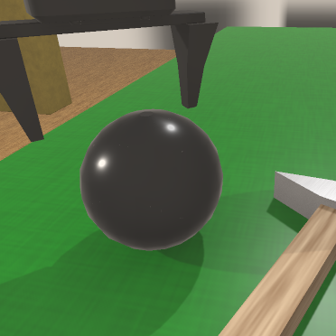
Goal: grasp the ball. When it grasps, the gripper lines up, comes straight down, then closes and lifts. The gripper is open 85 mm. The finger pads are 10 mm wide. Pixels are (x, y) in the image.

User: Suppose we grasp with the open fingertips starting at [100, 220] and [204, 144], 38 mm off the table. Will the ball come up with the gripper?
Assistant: Yes.
